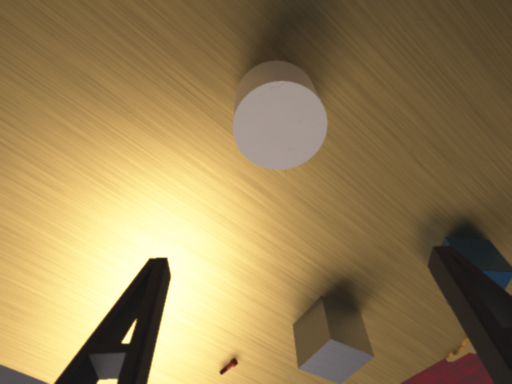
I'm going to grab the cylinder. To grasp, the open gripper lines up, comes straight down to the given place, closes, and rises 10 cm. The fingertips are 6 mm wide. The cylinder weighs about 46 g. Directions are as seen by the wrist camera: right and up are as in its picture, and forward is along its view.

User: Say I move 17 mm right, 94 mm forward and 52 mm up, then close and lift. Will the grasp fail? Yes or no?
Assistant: Yes

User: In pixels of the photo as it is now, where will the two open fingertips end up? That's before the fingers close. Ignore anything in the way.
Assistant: [248, 121] and [378, 116]

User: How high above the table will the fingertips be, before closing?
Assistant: 23 mm
